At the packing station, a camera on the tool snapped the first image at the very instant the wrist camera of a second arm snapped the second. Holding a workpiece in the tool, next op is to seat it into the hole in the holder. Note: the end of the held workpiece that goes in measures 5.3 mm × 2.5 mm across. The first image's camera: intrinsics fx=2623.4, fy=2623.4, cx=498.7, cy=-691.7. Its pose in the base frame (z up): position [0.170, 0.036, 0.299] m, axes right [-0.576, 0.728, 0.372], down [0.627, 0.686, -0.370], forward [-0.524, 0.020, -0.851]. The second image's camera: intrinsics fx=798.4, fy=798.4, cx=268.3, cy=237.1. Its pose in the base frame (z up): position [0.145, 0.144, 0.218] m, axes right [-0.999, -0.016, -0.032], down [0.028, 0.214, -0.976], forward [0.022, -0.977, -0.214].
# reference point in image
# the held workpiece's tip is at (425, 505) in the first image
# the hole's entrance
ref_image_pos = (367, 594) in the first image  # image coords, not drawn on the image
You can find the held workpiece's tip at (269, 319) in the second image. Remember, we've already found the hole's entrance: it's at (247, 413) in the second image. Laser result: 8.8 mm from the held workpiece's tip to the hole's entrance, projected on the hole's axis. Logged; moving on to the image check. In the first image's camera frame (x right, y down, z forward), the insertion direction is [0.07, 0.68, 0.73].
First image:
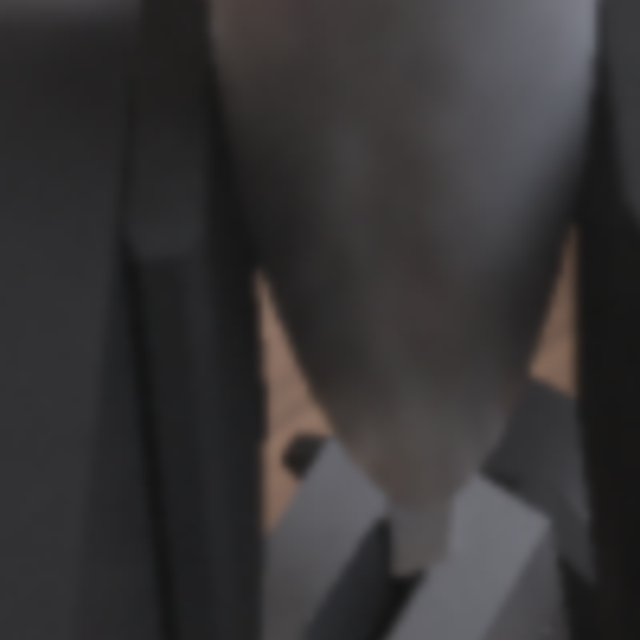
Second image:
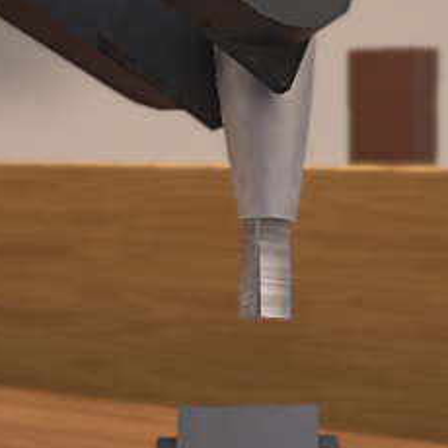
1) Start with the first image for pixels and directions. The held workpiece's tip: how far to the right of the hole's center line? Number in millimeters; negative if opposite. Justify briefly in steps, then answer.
Tip at (425, 505), hole at (367, 594)
Gap along the axis ≈ 8.8 mm
Pushed straight in, it lands at (444, 577)
Its miss has a component of 78.7 px to the right
Scale that way ≈ 24.41 px/mm
Offset = 78.7 / 24.41 = 3.2 mm
So: 3.2
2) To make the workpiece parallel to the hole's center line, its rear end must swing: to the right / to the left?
left
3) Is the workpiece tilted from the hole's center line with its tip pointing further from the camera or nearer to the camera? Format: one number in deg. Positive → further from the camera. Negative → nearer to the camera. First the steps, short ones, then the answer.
If it were straight, the workpiece would be seen about 19° from end-on
It's seen about 15° from end-on
Its rear end leans 19 - 15 = 4° nearer to the camera, so its tip points further from the camera
So: 4
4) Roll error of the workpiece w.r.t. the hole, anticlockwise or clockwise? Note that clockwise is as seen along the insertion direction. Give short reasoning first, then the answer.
Across its tip, its midline runs from (394, 505) to (456, 505)
Matched to the hole, that would run from (399, 487) to (451, 523)
So it's rolled about 32° anticlockwise
So: anticlockwise
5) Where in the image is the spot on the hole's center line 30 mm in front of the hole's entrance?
(271, 308)
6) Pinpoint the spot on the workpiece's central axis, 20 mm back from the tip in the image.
(418, 330)
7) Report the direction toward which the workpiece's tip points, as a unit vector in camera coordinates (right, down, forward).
[-0.01, 0.64, 0.77]
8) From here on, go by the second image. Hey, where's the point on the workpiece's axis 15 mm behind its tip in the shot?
(267, 175)
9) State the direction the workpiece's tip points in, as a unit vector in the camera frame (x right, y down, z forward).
[0.01, 0.97, -0.25]
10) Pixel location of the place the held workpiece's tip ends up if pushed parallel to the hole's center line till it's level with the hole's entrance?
(270, 409)
